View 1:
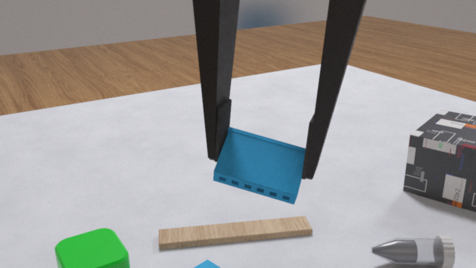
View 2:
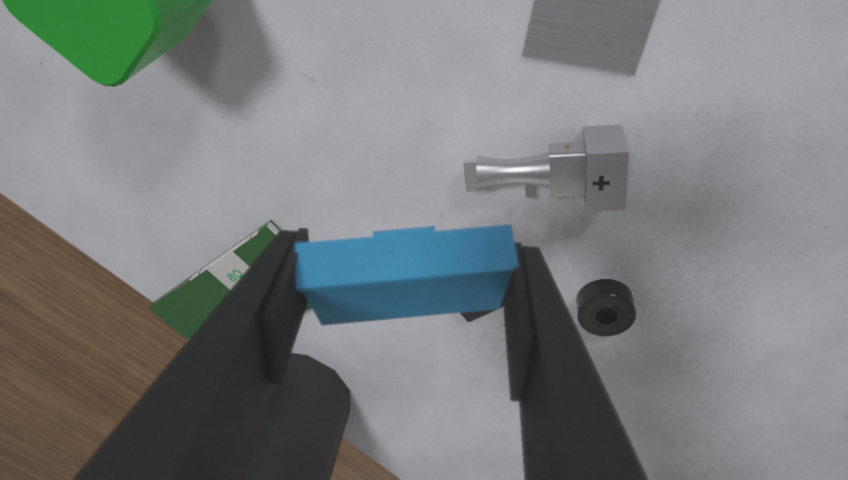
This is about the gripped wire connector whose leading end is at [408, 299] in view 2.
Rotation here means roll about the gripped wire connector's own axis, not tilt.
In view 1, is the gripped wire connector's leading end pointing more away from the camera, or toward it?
toward
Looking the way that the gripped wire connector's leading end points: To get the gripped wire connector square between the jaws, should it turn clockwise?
yes
